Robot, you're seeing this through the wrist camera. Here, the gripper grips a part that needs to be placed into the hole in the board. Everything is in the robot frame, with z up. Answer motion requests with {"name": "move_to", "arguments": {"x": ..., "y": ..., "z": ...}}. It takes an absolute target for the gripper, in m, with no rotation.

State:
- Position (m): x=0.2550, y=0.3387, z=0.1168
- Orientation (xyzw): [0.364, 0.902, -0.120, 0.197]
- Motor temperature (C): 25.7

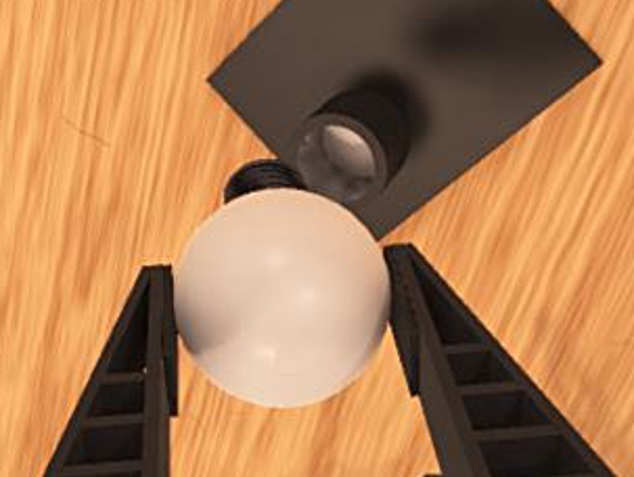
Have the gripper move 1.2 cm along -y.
{"name": "move_to", "arguments": {"x": 0.2550, "y": 0.3267, "z": 0.1168}}
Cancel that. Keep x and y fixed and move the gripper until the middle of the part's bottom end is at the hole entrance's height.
{"name": "move_to", "arguments": {"x": 0.2550, "y": 0.3387, "z": 0.0841}}
